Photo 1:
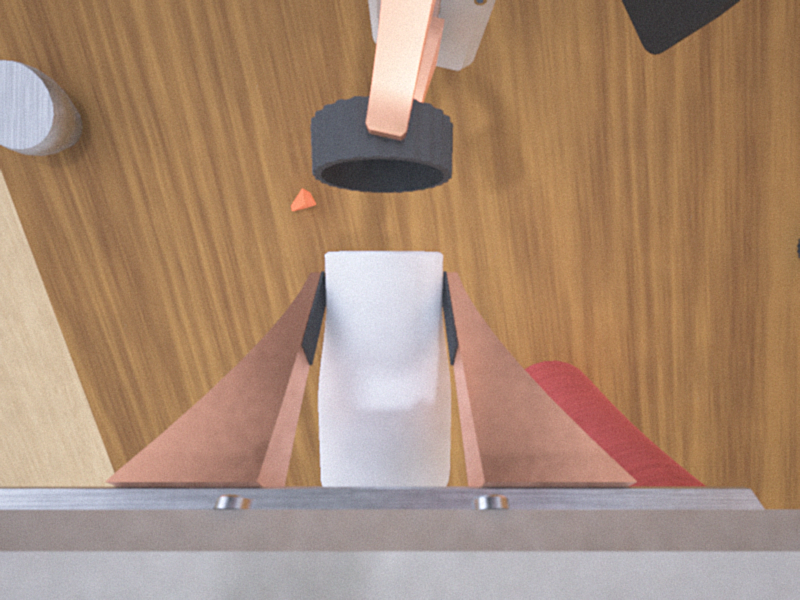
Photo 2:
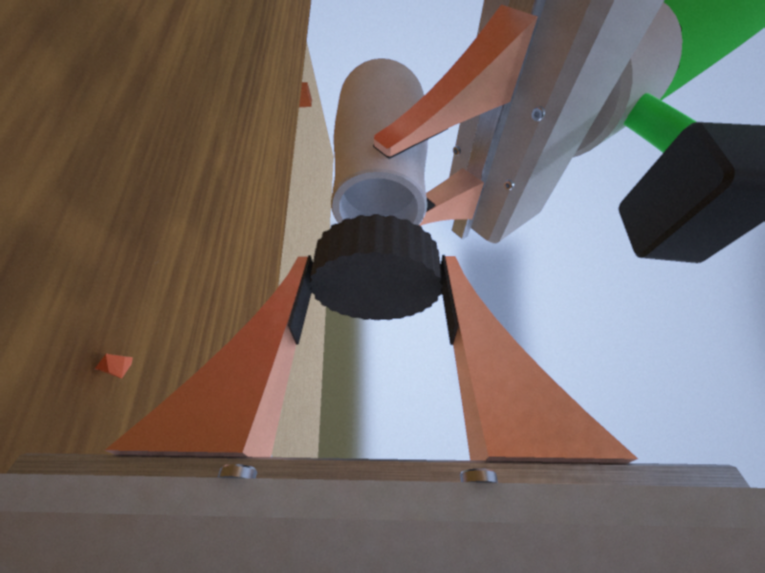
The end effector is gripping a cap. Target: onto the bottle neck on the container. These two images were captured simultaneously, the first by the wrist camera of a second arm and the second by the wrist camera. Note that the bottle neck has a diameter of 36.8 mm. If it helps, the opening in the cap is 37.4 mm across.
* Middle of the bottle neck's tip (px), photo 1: [384, 252]
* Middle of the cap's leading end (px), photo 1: [383, 178]
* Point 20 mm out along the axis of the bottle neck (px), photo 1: [384, 187]
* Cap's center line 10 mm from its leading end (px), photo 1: [382, 144]
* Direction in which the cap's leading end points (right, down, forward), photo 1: [0.00, 0.99, 0.13]
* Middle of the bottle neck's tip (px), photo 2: [378, 211]
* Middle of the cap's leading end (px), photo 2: [377, 258]
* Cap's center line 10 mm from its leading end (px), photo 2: [376, 283]
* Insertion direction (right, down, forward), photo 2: [0.02, -0.85, 0.52]
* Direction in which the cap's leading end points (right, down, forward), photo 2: [0.02, -0.85, 0.52]
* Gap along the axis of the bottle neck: 22.6 mm
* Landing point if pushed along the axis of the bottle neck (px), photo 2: [378, 211]
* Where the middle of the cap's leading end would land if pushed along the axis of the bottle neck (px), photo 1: [383, 252]
